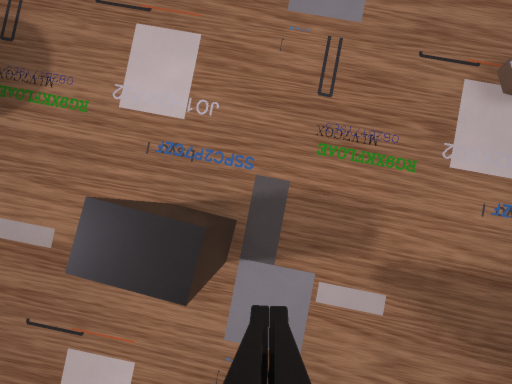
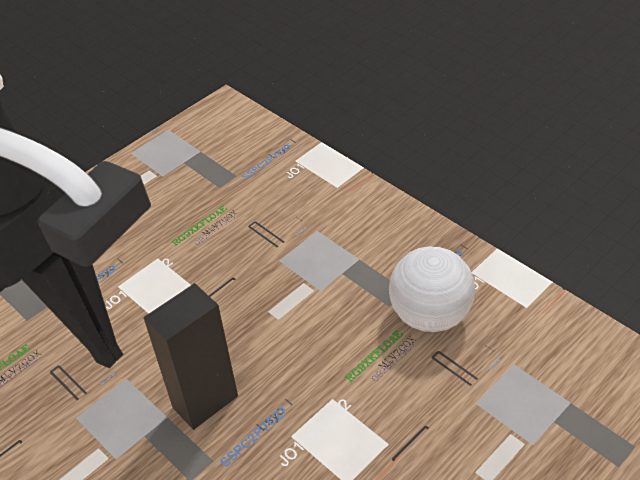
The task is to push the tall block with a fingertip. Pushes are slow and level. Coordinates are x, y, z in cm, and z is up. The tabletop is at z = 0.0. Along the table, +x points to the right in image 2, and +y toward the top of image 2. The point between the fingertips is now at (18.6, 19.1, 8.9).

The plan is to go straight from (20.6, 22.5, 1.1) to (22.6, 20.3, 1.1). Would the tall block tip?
No
